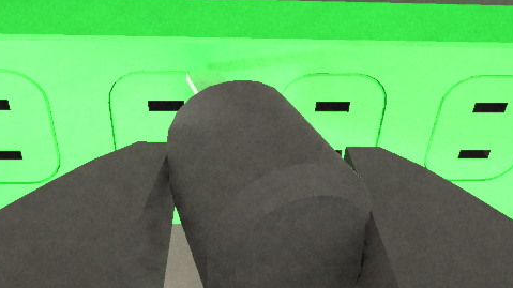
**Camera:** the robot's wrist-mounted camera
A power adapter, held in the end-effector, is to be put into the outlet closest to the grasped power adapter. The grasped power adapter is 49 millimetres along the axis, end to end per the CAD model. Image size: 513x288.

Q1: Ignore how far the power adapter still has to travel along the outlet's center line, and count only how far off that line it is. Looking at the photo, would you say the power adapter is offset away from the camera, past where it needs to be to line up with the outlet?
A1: No
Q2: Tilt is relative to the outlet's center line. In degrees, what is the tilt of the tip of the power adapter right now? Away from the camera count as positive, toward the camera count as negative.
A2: +8°
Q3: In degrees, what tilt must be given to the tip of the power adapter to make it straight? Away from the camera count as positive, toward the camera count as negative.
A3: -8°
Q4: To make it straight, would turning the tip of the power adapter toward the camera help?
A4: Yes
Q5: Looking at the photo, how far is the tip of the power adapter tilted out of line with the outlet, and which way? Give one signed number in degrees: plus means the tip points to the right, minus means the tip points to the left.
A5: -15°
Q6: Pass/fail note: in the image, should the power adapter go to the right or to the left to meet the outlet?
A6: To the left
